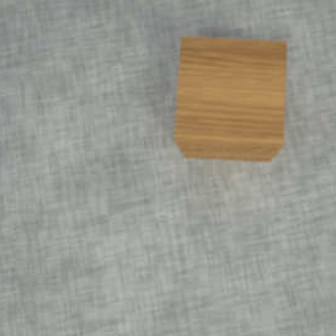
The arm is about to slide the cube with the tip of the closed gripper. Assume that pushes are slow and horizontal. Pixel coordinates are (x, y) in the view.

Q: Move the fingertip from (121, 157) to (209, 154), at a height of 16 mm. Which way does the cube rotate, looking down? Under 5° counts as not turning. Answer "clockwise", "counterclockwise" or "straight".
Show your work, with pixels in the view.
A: In the view, it goes mostly right.
The center of mass is at (230, 106). Projected to the push's height, it's at (229, 112).
The push's line passes below the center of mass.
Pushing right, below the center of mass, turns it counterclockwise.
Answer: counterclockwise
